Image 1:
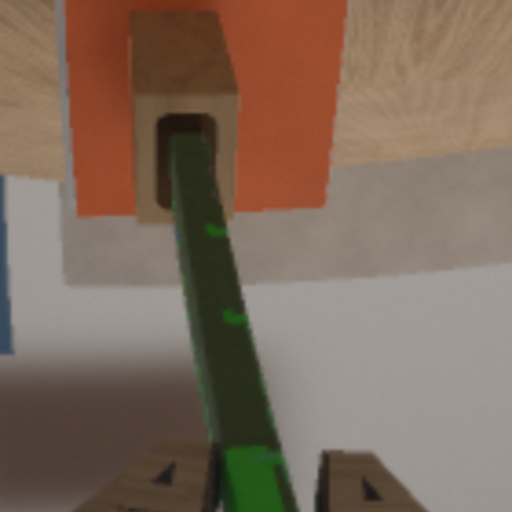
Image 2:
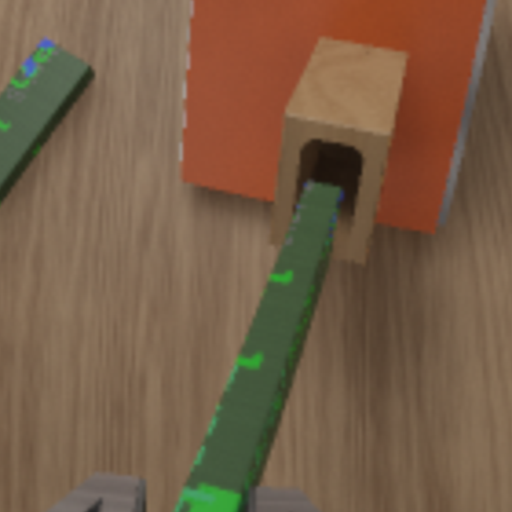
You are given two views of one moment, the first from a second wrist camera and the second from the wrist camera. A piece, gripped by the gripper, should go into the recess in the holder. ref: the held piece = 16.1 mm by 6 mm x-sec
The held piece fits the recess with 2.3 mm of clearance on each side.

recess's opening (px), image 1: [185, 163]
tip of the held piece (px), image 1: [188, 173]
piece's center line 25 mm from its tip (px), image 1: [206, 273]
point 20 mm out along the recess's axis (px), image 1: [197, 236]
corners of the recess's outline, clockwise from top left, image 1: [154, 113], [217, 112], [215, 209], [156, 211]
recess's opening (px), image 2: [326, 193]
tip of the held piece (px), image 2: [318, 223]
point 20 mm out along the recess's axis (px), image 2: [302, 263]
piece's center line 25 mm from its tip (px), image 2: [285, 321]
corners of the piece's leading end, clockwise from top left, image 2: [306, 180], [342, 187], [329, 264], [295, 256]
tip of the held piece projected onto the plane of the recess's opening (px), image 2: [324, 204]
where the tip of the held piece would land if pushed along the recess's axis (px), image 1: [185, 152]

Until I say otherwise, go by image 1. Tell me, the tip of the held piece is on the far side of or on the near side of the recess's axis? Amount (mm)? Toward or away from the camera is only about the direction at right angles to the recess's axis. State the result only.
2.2 mm to the near side
